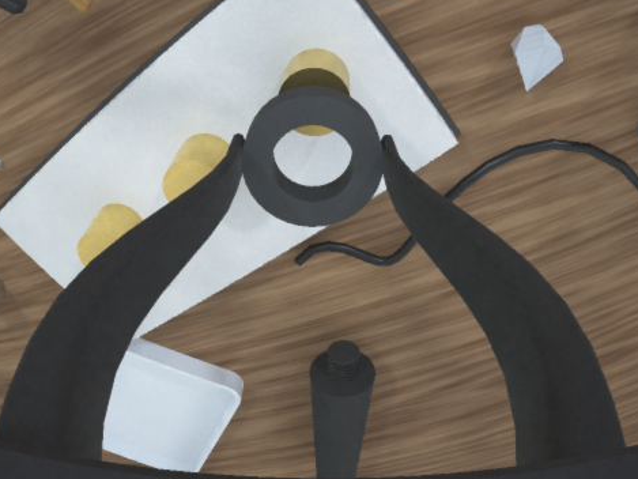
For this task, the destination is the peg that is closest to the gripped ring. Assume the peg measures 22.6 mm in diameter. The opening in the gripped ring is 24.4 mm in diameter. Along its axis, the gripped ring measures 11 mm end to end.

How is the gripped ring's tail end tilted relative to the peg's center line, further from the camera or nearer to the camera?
Nearer
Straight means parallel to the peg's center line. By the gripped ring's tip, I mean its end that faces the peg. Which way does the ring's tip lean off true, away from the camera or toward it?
Away
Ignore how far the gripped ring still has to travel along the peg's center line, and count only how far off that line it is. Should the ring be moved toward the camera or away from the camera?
toward the camera
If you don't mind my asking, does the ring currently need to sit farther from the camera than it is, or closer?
closer
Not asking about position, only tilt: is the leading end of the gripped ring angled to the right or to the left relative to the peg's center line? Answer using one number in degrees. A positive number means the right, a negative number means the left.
-2
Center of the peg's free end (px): (314, 102)
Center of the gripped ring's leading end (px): (312, 150)
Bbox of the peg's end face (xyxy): [277, 67, 350, 136]
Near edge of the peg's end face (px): (317, 67)
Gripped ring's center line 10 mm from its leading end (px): (312, 163)
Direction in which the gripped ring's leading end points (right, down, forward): [0.03, -0.39, 0.92]
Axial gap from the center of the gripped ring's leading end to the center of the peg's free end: 4 mm
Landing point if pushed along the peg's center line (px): (313, 144)
